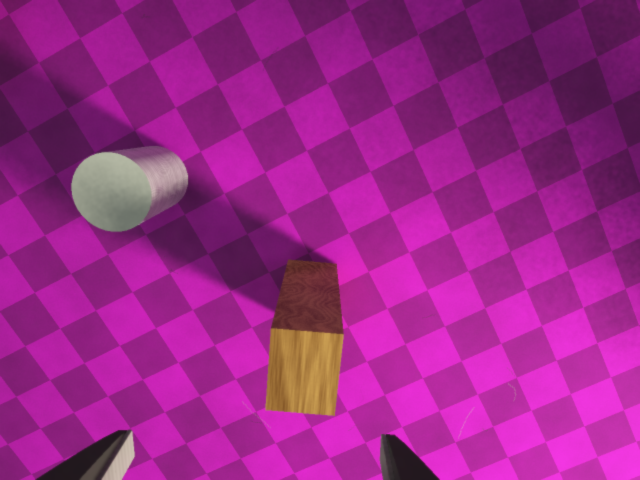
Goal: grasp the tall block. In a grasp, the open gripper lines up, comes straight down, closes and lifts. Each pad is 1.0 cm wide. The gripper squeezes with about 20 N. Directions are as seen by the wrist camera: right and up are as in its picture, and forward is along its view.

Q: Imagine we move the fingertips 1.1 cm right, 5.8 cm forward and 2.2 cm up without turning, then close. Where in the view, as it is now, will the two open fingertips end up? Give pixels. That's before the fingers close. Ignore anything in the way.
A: (213, 335) and (388, 338)

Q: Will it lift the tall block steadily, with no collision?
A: Yes.
